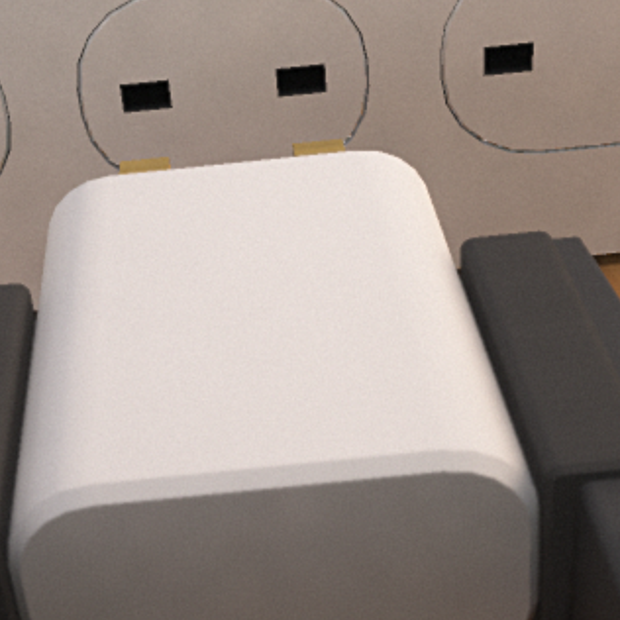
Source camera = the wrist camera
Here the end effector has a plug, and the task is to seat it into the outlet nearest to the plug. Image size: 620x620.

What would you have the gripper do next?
It's lined up and straight, so slide it straight in.
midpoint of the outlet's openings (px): (223, 88)
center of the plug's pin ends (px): (231, 161)
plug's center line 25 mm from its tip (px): (246, 293)
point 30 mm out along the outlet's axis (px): (237, 220)
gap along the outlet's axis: 0.017 m
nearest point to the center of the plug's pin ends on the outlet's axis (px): (230, 159)
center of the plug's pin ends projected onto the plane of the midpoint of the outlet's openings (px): (224, 90)
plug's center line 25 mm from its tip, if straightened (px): (245, 294)
